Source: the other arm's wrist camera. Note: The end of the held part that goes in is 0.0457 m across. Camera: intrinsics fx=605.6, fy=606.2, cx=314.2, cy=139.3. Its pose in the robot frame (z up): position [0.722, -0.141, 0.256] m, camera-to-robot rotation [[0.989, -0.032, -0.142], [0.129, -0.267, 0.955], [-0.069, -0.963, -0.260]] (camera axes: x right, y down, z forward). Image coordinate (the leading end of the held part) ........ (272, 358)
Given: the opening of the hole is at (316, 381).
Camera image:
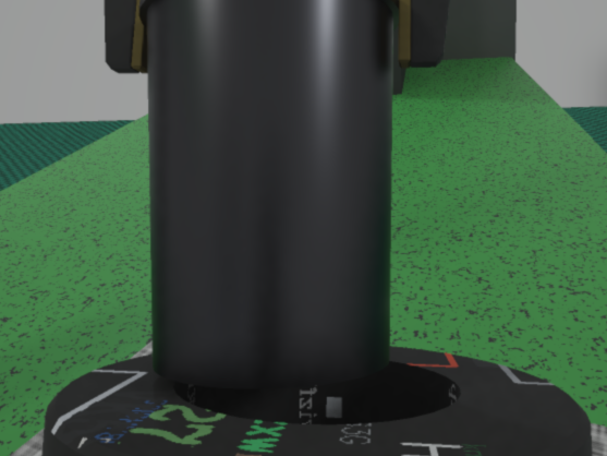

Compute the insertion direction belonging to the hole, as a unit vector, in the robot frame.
[-0.03, -0.42, -0.91]

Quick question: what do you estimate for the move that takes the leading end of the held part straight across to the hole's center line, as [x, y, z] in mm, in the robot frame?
[8.9, -0.5, 0.0]

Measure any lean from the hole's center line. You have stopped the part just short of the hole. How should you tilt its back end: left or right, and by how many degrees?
Right, 2°

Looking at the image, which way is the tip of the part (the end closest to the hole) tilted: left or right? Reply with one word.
right

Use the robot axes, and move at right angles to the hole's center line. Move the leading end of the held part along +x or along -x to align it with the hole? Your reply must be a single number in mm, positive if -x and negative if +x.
-8.9

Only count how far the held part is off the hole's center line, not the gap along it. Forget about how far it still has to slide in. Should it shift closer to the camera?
Yes

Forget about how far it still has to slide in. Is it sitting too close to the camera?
No

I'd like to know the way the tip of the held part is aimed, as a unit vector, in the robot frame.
[0.00, -0.40, -0.92]

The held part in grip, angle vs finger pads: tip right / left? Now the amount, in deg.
2° right

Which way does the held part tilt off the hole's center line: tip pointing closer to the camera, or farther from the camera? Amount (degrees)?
1° farther
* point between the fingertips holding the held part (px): (267, 68)
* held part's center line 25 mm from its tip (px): (272, 230)
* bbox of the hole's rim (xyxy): [173, 354, 460, 424]
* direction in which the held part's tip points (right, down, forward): [0.01, 0.99, -0.15]
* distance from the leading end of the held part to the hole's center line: 8.9 mm
